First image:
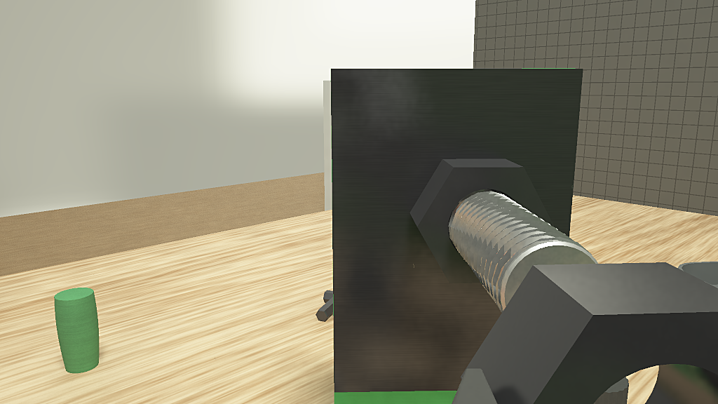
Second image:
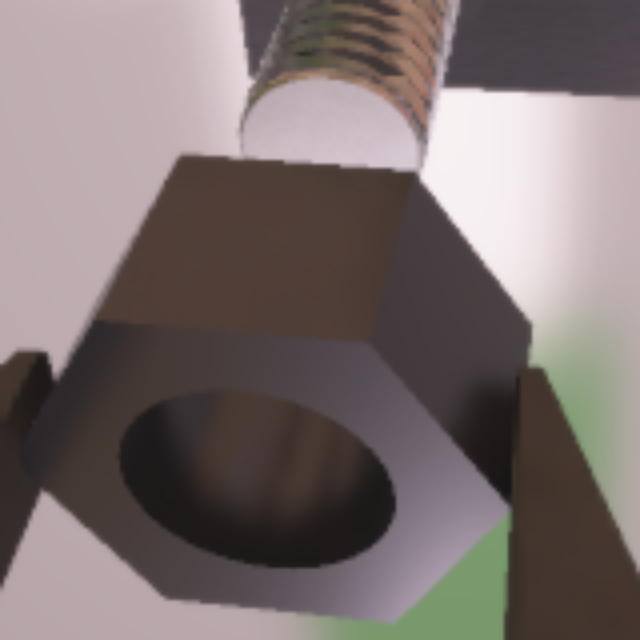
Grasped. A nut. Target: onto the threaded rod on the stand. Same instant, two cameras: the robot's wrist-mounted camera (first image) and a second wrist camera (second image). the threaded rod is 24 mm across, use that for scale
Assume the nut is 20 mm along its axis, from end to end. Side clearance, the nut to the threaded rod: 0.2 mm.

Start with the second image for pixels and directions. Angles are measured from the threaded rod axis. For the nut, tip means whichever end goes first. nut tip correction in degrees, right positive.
-2

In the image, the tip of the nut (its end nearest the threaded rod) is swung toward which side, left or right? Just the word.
right

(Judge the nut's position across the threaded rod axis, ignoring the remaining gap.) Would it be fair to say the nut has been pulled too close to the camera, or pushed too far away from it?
pulled

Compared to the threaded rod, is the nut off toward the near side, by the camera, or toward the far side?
Toward the near side, 4.3 mm.

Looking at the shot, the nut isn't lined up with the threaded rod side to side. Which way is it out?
Right

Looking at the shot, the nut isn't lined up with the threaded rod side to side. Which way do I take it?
Left
